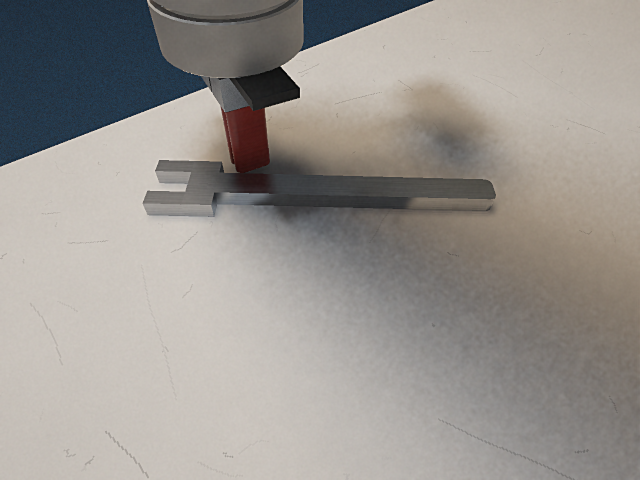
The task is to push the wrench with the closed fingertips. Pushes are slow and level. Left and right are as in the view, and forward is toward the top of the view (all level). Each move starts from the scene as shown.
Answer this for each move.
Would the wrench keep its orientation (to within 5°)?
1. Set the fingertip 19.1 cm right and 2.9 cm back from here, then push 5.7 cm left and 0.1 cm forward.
Yes
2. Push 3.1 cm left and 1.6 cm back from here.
No
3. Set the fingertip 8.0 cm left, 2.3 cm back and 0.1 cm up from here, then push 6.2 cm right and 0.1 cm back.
Yes
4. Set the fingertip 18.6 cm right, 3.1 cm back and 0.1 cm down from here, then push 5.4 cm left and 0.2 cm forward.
Yes
